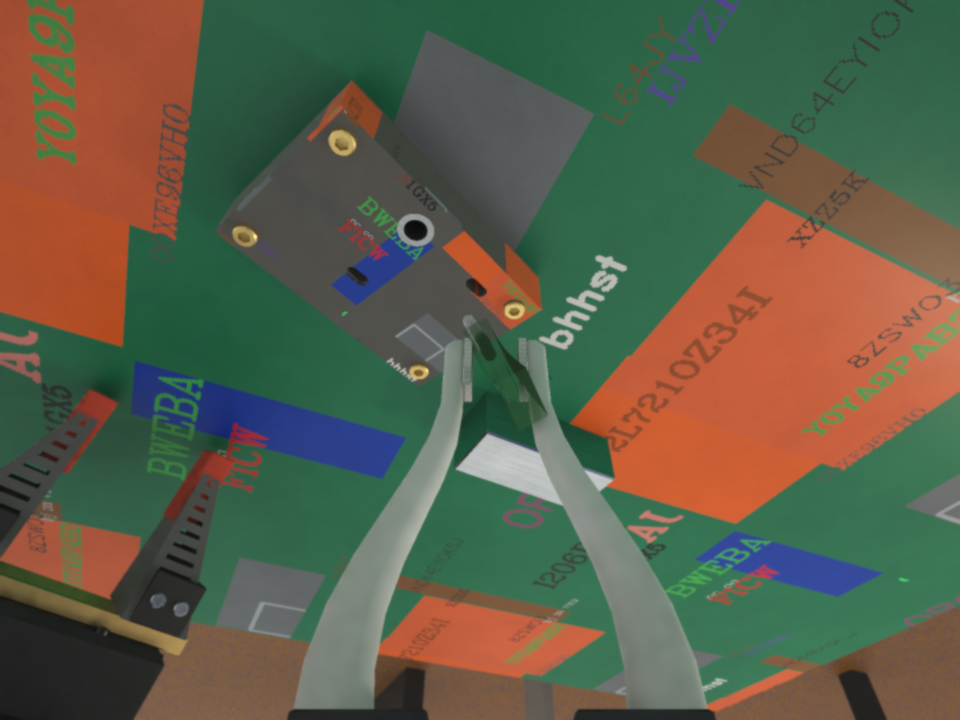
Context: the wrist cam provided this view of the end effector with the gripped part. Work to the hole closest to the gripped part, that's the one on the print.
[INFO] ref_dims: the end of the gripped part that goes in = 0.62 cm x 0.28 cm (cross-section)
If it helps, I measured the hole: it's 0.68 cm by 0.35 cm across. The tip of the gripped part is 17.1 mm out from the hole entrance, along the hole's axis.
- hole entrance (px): (475, 287)
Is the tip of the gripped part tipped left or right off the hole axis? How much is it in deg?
13° left
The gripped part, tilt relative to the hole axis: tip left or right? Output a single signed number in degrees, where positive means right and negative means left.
-13
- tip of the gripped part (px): (470, 325)
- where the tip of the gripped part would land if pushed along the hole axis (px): (472, 284)
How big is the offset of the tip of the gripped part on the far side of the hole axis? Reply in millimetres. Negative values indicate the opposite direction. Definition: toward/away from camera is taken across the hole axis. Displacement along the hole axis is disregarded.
-1.1
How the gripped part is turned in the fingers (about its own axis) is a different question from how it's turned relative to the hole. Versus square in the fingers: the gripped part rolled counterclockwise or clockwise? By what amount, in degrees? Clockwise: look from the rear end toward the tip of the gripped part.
24° counterclockwise
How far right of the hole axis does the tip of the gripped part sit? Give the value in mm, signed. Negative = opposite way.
-1.0
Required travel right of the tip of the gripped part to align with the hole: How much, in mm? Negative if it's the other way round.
1.0
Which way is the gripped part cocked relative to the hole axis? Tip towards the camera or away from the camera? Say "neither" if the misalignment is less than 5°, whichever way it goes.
away
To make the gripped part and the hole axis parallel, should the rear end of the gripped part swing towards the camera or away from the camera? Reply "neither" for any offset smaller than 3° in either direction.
away
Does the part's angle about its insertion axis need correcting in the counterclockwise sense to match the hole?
Yes.
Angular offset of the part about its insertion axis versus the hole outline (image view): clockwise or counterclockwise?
clockwise
